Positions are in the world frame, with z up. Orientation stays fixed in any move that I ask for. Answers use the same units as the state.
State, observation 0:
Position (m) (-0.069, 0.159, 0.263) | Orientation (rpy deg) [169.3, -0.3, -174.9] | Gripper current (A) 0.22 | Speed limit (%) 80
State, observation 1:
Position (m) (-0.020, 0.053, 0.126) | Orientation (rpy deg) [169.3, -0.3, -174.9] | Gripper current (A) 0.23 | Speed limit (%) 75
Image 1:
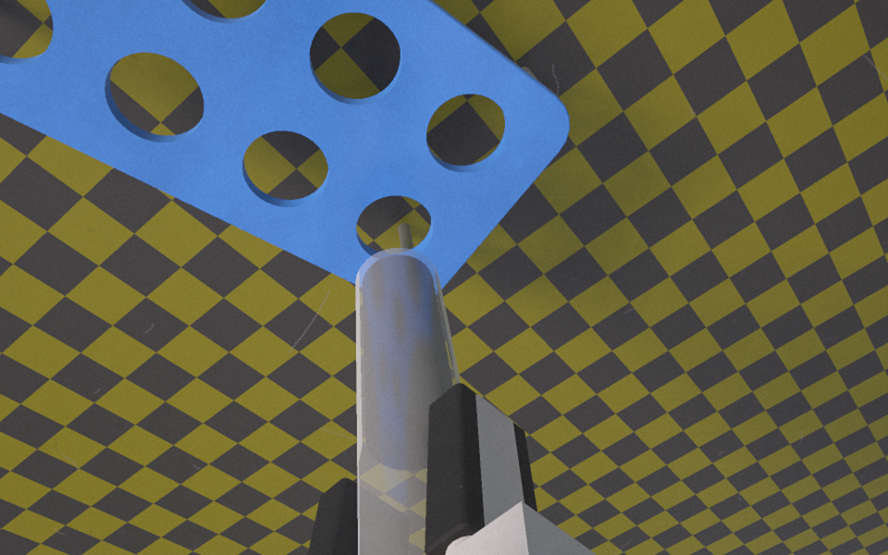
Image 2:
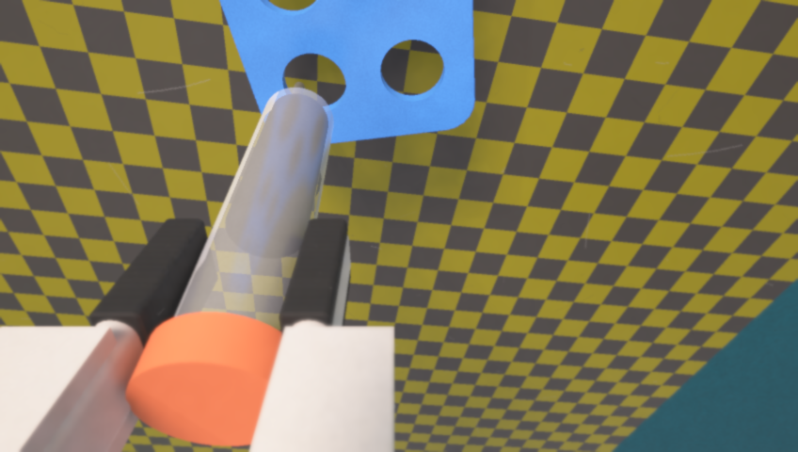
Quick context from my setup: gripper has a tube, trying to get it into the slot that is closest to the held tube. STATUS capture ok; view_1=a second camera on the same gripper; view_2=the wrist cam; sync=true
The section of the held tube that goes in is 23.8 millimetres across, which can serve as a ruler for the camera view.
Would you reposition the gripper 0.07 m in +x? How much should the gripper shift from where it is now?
(0.070, 0.000, 0.000)
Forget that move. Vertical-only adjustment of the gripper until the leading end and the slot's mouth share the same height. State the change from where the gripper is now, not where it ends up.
(0.000, 0.000, -0.026)
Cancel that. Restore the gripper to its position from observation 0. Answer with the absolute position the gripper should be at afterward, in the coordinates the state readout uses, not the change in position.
(-0.069, 0.159, 0.263)
